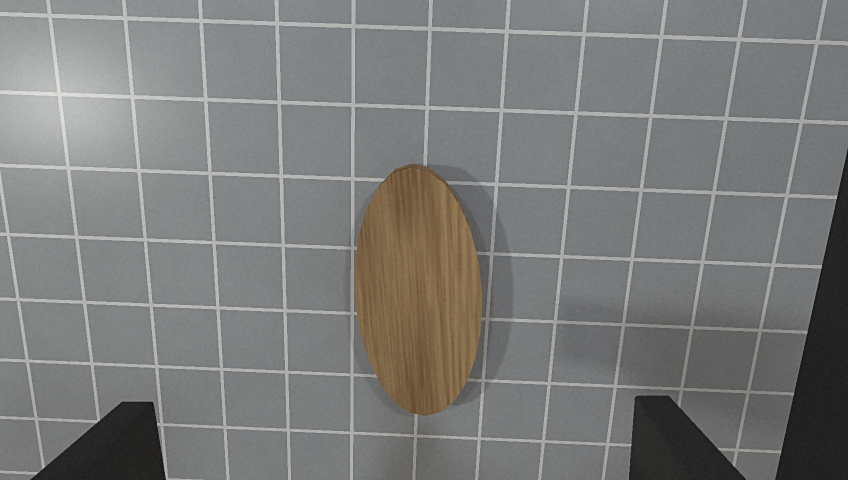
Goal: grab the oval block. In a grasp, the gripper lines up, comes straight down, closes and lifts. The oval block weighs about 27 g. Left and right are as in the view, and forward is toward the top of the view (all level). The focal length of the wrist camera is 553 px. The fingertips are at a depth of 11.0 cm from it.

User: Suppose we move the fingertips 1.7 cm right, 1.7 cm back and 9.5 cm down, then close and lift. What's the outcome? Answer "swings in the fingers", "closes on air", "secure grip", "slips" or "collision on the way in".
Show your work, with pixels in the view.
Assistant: Open fingertips: (334, 333) and (587, 330)
Their height above the table: 1.0 cm
Way in: clear.
The fingers overlap it by 0.3 cm from their tips.
Width at the pads: 4.5 cm
Once gripped, the pads press on it about 5° from head-on.
Weight: about 27 g
Center of mass: (419, 292), 1.4 cm horizontally from the middle of where it's gripped
The pads can hold that.
Answer: secure grip

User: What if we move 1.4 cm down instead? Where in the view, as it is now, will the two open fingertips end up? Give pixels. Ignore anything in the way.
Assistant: (190, 406) and (609, 401)

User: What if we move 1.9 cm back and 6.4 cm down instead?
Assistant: (263, 376) and (557, 373)
